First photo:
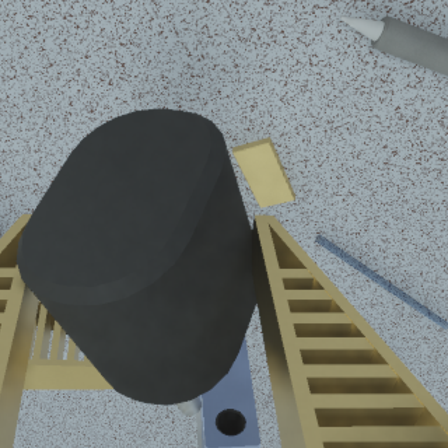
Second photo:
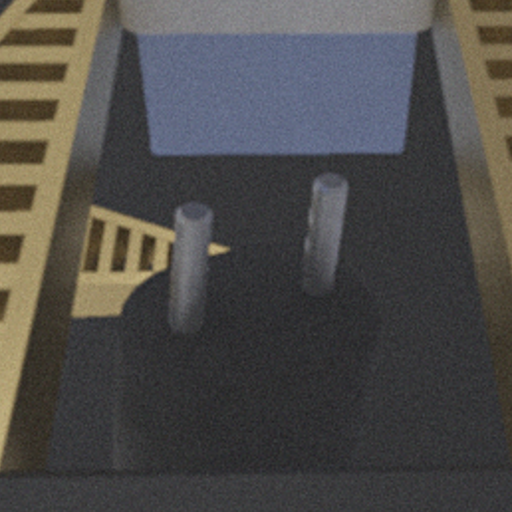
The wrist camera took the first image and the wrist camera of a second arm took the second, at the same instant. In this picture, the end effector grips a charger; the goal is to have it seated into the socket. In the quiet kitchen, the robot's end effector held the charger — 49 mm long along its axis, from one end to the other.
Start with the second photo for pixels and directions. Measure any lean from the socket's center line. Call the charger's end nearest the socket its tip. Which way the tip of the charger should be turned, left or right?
It should be turned to the left.
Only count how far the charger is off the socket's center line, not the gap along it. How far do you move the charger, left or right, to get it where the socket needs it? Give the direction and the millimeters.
1.6 mm right
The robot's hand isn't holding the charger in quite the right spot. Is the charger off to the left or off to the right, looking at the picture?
It's off to the left.
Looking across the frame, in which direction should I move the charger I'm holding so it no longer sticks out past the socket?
To the right.
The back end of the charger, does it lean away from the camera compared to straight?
No
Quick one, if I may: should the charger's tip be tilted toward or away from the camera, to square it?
Toward
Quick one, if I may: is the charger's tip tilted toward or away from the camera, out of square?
Away
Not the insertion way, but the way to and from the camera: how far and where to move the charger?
3.7 mm farther from the camera
